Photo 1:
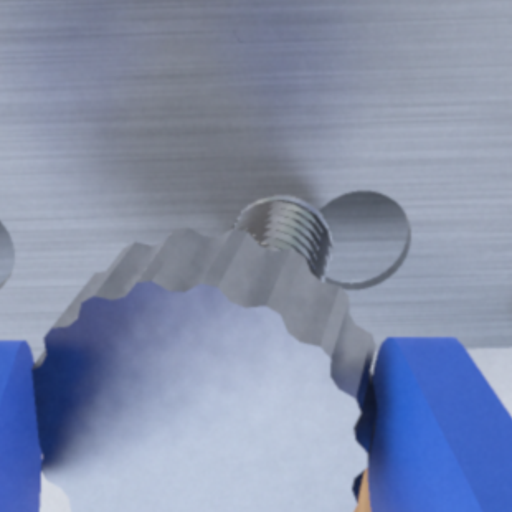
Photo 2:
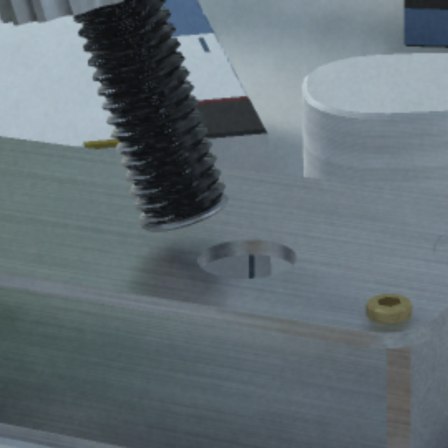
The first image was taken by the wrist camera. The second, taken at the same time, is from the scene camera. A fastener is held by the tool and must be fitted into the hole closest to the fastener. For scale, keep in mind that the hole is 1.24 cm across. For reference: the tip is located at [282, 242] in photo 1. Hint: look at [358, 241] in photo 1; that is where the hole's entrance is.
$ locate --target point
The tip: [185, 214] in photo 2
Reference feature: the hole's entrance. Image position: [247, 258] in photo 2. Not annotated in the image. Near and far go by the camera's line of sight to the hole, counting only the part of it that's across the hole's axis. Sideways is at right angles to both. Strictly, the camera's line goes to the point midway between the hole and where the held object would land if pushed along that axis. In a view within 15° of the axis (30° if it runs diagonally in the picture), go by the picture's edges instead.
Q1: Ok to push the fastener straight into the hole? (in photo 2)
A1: Not yet. Tilt the fastener's tail end 15° right and 6° toward the camera, pivoting on its tip. Shift the fastener 7.6 mm right and 5.7 mm toward the camera. Then slide it straight in.
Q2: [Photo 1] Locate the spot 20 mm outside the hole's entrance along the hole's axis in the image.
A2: [389, 317]
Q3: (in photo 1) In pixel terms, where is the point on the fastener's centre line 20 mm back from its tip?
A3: [244, 323]
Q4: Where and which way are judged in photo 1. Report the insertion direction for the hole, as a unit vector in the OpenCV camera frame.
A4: [0.00, -0.54, 0.84]
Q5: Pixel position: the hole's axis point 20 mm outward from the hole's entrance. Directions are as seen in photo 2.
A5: [242, 106]
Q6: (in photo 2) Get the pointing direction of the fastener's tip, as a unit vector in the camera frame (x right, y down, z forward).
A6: [0.31, 0.90, 0.32]
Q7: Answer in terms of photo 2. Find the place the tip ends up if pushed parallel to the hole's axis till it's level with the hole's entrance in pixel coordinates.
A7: [186, 243]
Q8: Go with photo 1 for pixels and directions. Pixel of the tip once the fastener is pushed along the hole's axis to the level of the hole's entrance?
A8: [279, 229]
